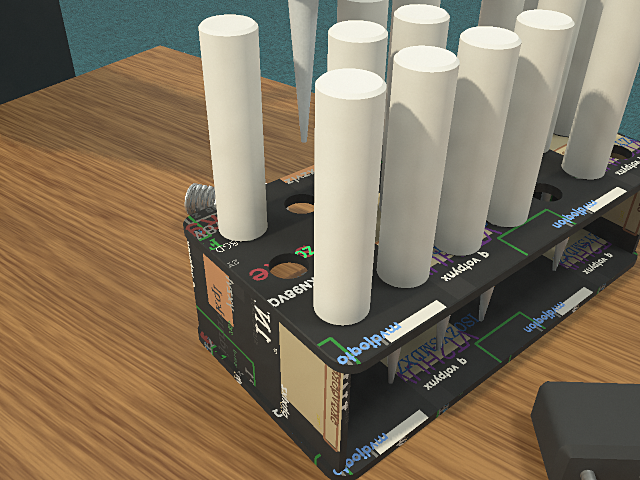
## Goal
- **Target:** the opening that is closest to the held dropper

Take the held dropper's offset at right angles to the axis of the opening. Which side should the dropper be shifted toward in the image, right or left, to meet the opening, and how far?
Left, 1 mm
